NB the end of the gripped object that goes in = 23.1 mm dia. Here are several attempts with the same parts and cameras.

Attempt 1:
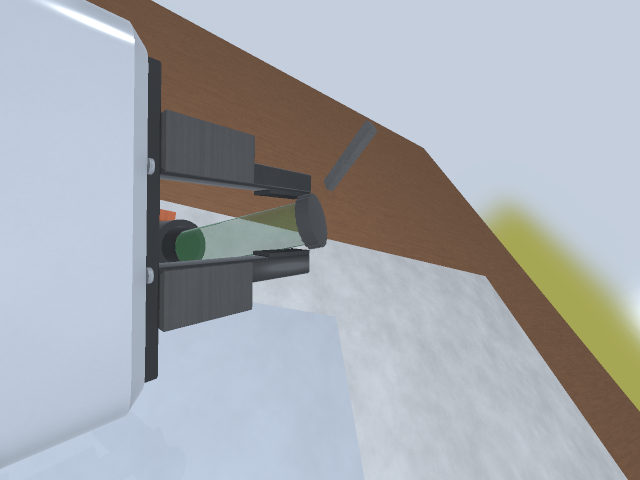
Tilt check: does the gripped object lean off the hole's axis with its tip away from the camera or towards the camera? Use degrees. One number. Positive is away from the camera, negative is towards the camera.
-17
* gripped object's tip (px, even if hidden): (189, 249)
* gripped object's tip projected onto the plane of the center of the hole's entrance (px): (180, 249)
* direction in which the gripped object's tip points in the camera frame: [-0.93, 0.20, 0.31]
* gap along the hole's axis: 10 mm

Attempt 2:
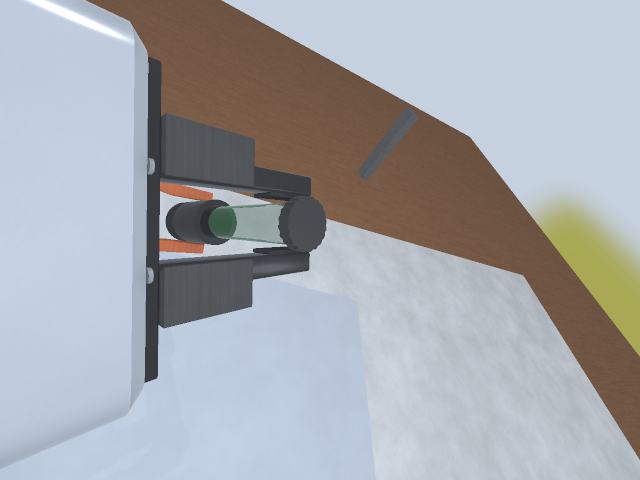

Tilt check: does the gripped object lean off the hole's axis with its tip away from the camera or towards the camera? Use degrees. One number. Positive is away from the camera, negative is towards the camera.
0
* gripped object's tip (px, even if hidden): (223, 222)
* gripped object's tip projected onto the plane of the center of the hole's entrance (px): (216, 222)
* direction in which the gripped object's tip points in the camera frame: [-0.73, -0.02, 0.68]
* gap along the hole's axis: 9 mm

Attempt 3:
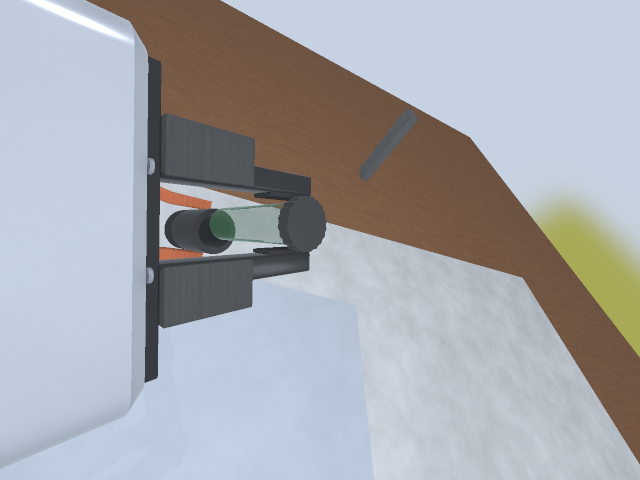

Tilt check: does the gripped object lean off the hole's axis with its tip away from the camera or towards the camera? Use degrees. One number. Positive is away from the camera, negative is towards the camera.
1
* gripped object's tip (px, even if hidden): (224, 224)
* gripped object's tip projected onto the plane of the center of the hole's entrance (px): (217, 223)
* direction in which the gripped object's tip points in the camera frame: [-0.72, -0.01, 0.69]
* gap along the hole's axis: 10 mm

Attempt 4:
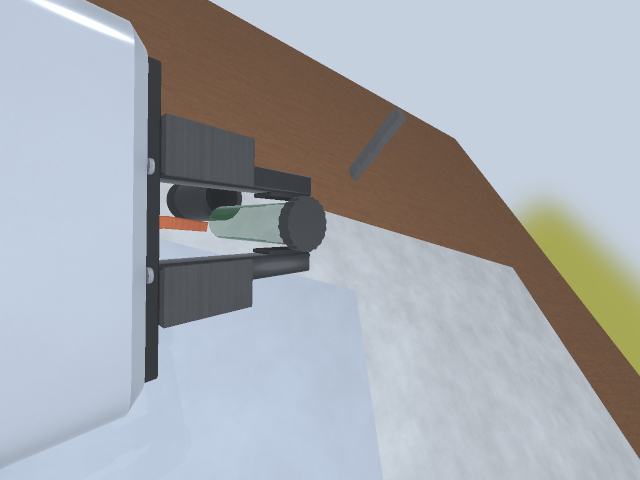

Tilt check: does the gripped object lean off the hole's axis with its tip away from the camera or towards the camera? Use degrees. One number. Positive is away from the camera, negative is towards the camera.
2
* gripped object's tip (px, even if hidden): (223, 222)
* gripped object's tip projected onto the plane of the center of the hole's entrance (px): (222, 222)
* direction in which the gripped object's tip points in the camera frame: [-0.73, -0.02, 0.68]
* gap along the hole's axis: 1 mm

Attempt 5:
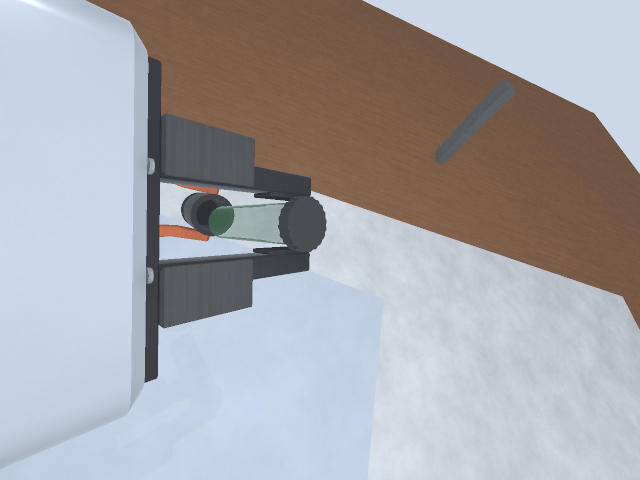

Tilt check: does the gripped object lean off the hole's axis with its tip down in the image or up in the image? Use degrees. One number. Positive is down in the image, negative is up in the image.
5
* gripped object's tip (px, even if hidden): (223, 222)
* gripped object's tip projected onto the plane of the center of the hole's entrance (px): (214, 218)
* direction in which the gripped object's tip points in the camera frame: [-0.73, -0.02, 0.68]

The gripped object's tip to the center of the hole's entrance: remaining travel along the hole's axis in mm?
Hard to tell when looking along the axis: roughly 16 to 40 mm. A look from the side would help.

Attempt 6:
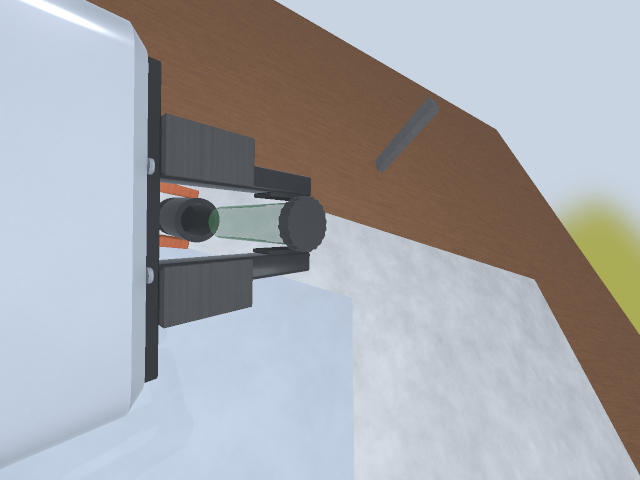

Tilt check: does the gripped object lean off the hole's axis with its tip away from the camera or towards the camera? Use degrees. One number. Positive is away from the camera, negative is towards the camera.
-3
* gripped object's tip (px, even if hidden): (223, 222)
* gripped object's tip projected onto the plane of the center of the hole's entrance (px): (209, 220)
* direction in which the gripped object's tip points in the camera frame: [-0.73, -0.02, 0.68]
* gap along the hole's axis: 24 mm

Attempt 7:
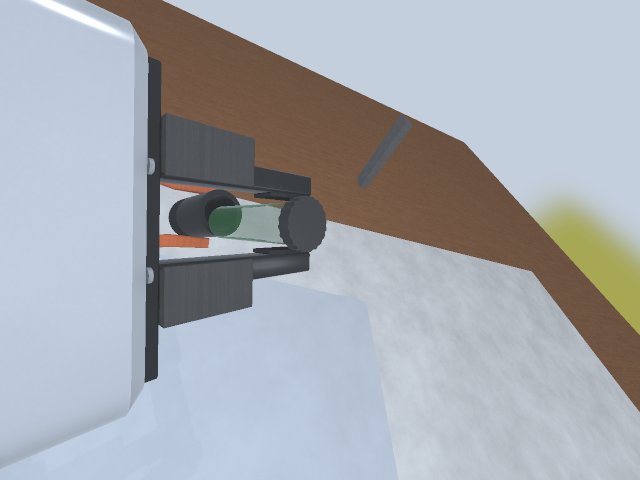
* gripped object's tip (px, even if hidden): (223, 222)
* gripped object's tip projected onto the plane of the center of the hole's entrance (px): (222, 222)
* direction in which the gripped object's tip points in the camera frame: [-0.73, -0.02, 0.68]
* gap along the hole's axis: 1 mm

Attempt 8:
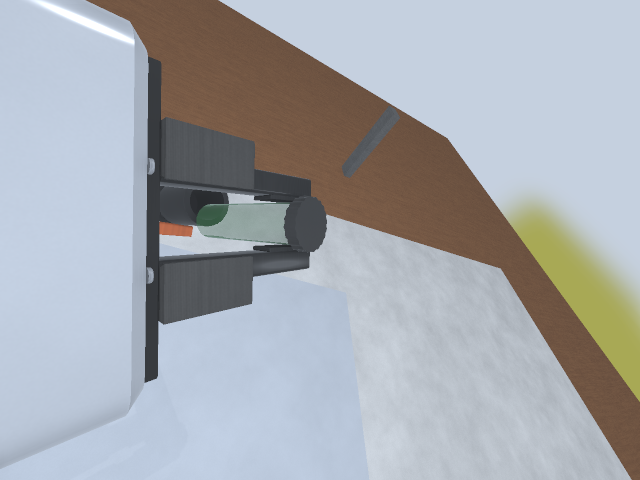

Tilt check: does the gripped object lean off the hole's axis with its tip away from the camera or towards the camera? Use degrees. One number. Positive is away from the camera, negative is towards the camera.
-4
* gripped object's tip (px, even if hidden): (210, 220)
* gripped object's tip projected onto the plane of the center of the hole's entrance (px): (208, 220)
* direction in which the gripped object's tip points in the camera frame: [-0.82, -0.04, 0.57]
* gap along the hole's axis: 2 mm
